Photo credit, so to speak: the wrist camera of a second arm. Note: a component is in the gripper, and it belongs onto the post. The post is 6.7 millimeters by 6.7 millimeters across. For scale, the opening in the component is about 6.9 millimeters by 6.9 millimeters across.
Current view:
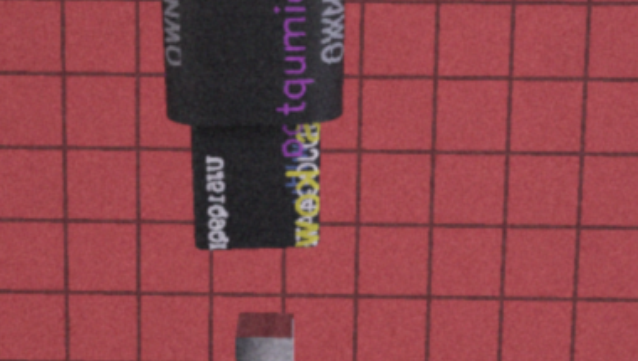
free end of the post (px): [265, 324]
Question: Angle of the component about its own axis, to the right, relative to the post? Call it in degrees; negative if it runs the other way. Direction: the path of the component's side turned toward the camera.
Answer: 6
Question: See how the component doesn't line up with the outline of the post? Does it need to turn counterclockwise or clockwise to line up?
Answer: clockwise
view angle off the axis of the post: 63°
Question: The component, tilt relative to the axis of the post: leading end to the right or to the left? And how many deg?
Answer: 0°
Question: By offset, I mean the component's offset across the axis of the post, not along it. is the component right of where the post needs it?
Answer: no
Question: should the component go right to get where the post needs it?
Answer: yes
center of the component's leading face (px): [254, 226]
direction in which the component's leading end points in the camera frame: [0.01, 0.93, 0.36]
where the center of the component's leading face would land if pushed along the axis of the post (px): [255, 312]
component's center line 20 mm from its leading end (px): [252, 61]
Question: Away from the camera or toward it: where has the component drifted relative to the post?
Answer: Away from it
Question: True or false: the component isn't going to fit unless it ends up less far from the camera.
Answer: True
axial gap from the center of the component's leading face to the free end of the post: 11.4 mm
